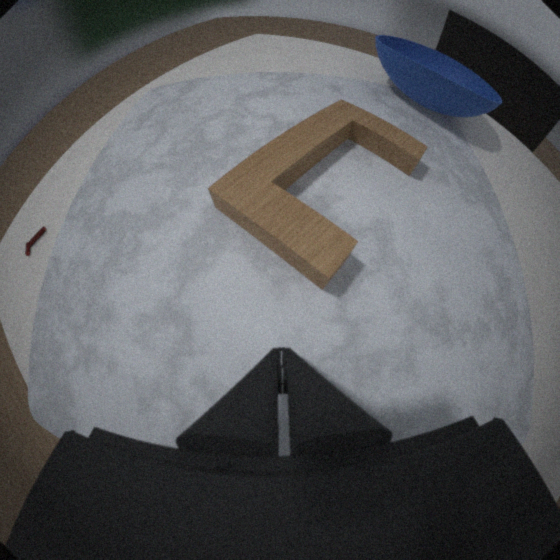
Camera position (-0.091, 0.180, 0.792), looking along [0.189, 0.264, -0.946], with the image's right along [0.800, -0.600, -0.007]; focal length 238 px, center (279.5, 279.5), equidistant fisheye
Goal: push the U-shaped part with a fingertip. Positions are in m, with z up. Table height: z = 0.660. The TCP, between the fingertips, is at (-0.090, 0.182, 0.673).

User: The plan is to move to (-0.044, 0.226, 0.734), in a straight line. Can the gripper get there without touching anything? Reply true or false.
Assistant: true

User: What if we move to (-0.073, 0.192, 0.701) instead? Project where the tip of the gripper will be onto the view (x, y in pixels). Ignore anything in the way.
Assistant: (300, 305)

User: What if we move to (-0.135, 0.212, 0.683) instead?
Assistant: (169, 355)

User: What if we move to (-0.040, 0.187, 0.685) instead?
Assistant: (356, 280)
